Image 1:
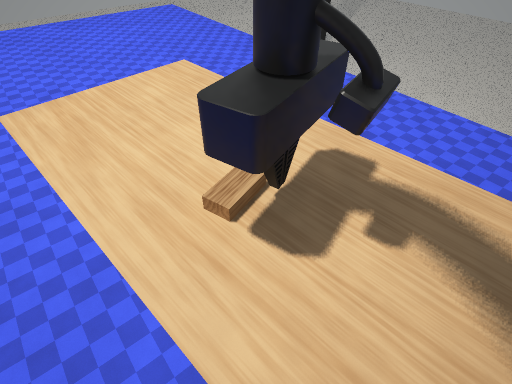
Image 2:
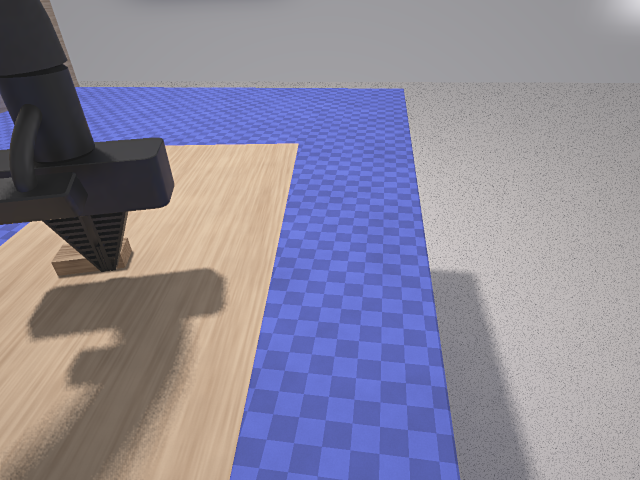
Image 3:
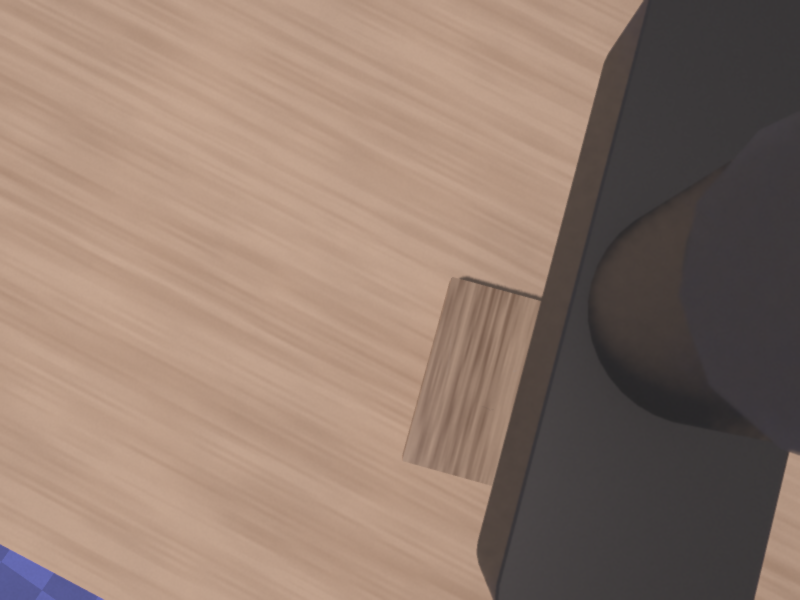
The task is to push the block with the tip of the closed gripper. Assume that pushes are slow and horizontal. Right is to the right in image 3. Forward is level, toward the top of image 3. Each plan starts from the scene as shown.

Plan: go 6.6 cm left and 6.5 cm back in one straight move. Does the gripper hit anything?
Yes

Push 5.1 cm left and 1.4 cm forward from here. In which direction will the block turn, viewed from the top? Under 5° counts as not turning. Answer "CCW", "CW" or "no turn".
CCW

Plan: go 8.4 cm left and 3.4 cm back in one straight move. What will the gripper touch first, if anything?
The block

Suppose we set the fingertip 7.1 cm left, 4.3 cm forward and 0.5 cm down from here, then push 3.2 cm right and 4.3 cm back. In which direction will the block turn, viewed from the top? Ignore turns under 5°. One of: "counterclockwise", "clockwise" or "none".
clockwise

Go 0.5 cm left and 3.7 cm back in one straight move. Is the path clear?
Yes.

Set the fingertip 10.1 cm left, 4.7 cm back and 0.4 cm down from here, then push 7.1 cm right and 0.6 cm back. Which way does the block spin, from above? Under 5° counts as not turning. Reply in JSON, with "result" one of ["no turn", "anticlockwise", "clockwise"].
{"result": "anticlockwise"}

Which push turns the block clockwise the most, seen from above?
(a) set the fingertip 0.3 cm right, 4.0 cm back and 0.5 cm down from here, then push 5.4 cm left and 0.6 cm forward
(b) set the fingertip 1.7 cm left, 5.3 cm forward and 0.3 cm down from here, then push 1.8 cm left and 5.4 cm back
(a)

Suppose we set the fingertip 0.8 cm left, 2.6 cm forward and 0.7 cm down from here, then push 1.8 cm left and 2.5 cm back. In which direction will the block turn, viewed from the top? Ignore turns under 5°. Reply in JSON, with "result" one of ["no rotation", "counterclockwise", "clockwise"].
{"result": "no rotation"}

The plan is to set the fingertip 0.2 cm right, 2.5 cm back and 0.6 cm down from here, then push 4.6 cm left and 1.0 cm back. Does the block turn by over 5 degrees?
Yes.

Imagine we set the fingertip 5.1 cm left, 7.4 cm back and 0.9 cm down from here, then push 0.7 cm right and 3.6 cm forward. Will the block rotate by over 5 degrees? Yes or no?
No

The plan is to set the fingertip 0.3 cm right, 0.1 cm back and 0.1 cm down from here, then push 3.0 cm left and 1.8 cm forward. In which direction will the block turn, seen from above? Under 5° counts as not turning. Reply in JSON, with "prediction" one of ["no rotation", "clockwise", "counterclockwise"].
{"prediction": "counterclockwise"}

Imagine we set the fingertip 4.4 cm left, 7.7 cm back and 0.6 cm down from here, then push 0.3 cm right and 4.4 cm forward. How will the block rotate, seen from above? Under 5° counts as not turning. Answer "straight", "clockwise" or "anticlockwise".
straight

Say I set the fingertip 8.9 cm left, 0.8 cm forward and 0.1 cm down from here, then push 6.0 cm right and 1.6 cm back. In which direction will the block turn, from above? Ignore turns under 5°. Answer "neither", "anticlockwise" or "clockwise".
clockwise

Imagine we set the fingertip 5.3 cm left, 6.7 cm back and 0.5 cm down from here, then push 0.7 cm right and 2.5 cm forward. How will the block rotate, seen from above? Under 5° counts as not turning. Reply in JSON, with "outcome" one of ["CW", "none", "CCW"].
{"outcome": "none"}
